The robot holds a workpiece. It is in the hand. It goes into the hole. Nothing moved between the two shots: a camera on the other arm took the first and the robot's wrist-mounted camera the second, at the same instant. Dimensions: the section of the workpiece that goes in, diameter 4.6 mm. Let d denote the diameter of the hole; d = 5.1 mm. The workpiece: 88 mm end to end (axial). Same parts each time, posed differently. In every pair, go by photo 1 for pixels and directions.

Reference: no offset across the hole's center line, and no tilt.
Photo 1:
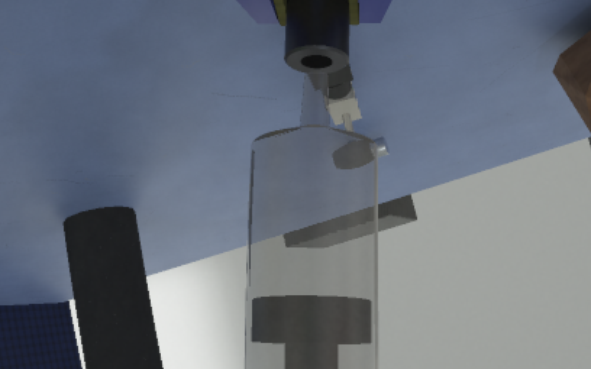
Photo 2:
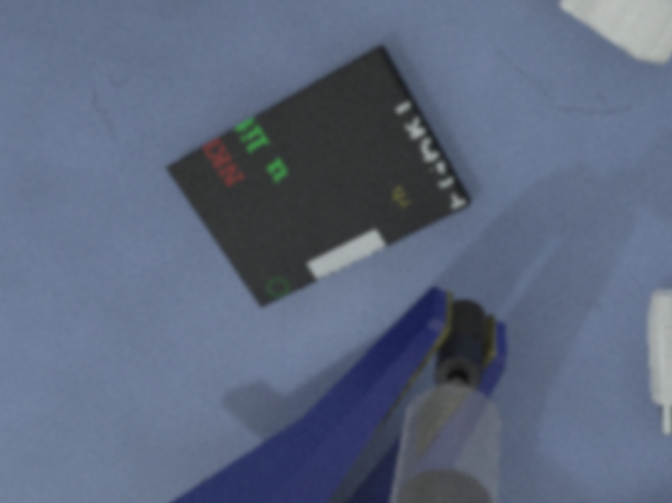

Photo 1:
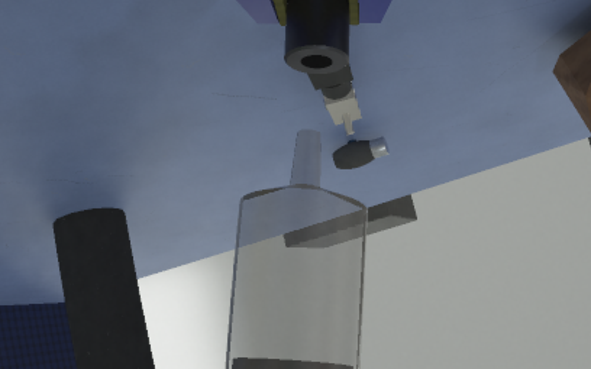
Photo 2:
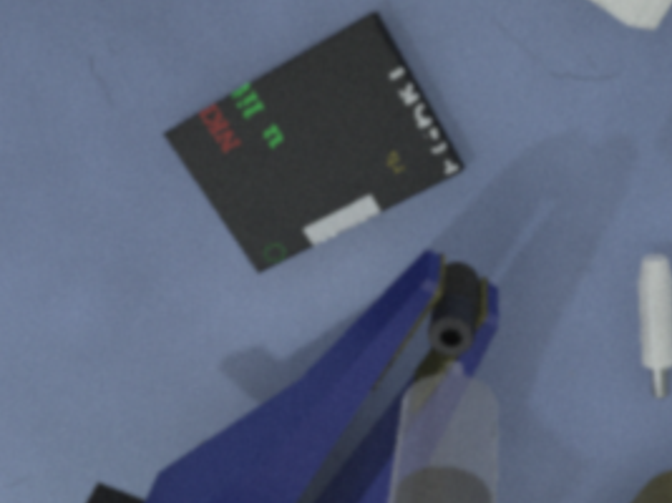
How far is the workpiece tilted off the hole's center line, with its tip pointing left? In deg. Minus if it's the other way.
-3

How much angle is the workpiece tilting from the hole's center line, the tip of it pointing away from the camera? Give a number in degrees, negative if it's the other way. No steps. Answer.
3

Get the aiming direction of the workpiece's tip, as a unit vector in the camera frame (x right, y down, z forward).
[0.05, -0.95, 0.30]

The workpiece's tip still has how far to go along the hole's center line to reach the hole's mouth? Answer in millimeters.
12 mm

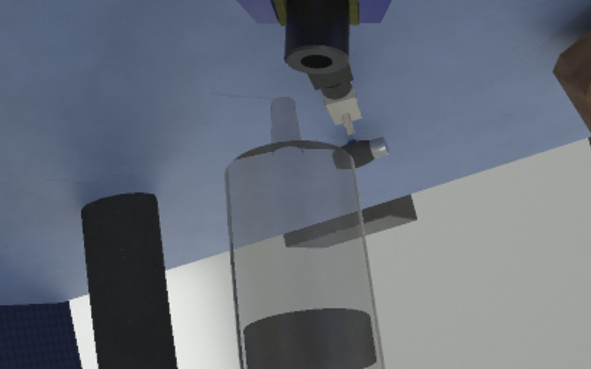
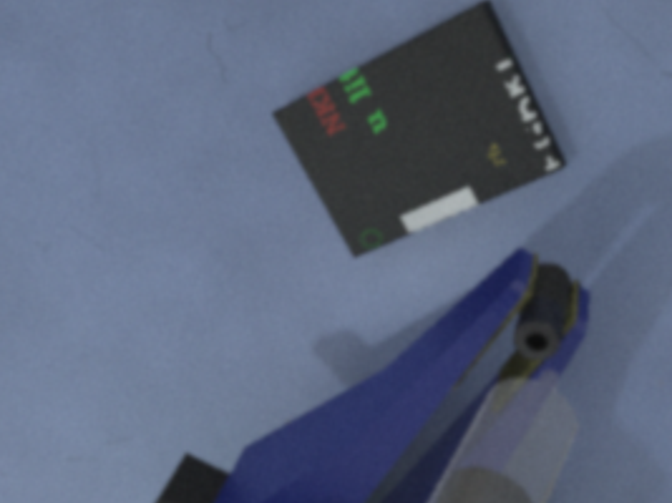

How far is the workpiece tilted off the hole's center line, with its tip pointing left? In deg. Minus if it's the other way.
7

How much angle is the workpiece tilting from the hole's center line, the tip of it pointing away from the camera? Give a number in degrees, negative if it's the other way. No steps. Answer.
10

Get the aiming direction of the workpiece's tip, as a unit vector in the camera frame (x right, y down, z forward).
[-0.14, -0.91, 0.40]

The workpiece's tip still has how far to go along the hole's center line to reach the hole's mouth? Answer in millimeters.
7 mm

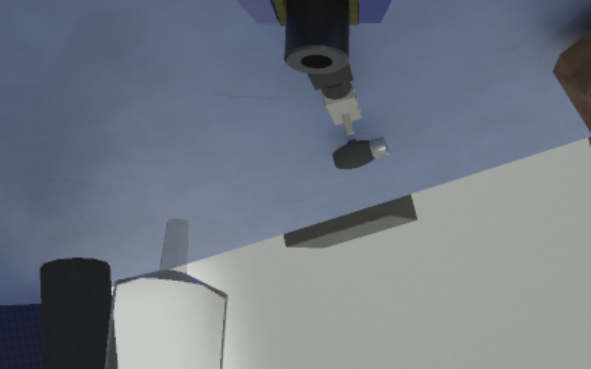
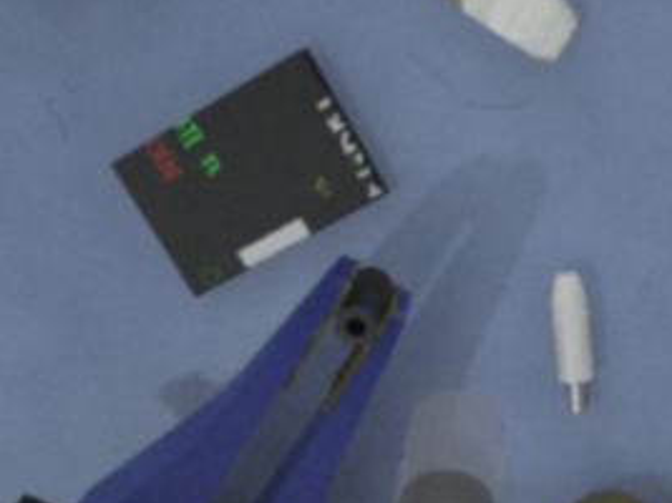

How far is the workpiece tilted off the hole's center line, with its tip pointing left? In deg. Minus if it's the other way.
-3

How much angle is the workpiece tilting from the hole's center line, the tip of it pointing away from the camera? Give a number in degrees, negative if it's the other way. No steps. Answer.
4

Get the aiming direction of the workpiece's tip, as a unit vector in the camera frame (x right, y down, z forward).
[0.04, -0.94, 0.33]

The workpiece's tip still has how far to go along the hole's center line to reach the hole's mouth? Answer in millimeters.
23 mm

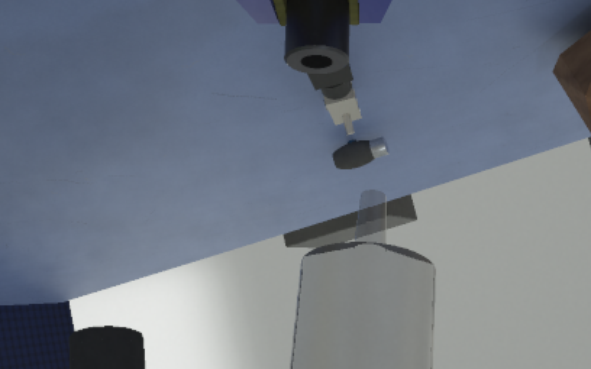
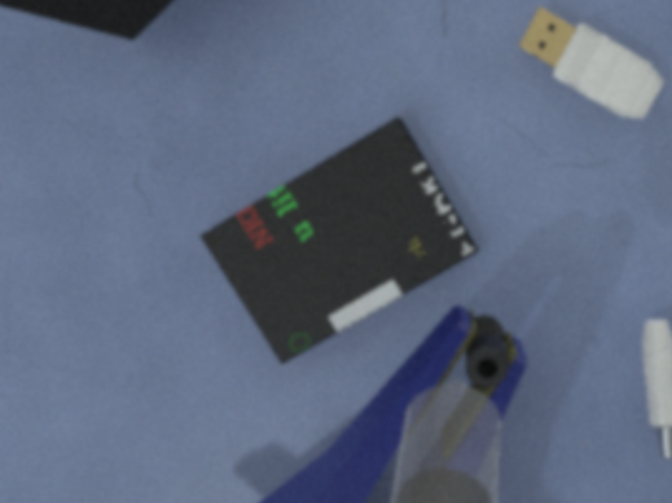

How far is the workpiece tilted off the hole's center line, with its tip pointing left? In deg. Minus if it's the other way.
-4

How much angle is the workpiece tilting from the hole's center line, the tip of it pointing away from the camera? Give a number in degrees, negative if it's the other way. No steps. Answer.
14

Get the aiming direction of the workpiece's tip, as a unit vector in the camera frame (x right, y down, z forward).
[0.07, -0.88, 0.48]

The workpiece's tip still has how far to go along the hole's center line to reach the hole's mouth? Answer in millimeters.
22 mm
